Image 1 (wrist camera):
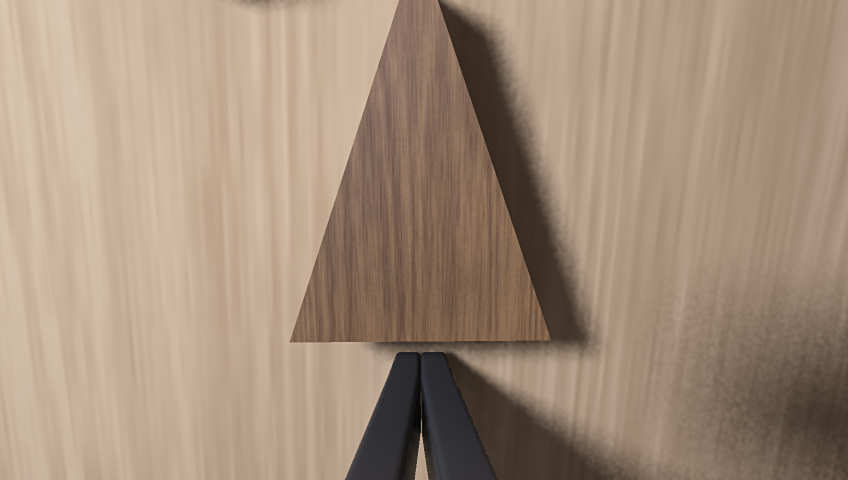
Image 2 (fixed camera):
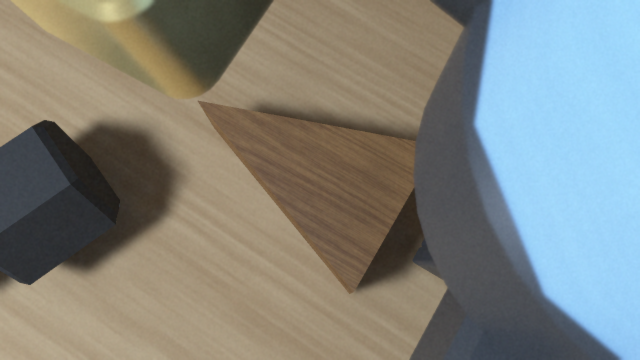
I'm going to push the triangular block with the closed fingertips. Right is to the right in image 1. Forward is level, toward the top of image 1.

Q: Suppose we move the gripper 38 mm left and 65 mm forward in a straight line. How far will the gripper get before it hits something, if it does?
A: About 19 mm
